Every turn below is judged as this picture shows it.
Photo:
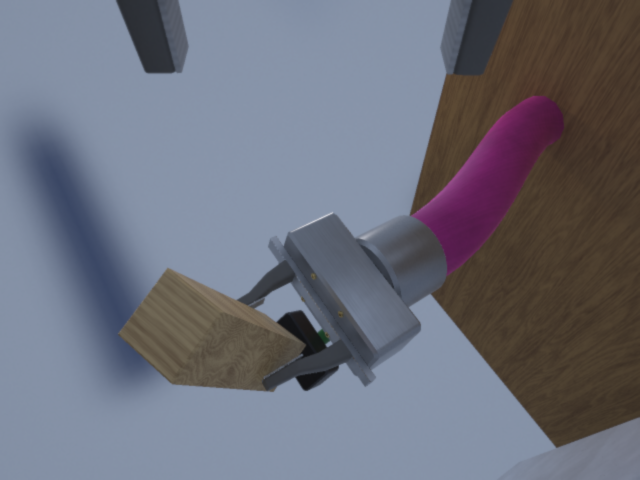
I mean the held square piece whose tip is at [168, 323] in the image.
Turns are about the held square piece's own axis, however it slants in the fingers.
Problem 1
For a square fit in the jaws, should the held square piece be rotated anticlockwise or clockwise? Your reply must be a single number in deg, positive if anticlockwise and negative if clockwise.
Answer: -19
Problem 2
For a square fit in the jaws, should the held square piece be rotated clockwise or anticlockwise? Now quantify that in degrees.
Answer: clockwise, 19 degrees
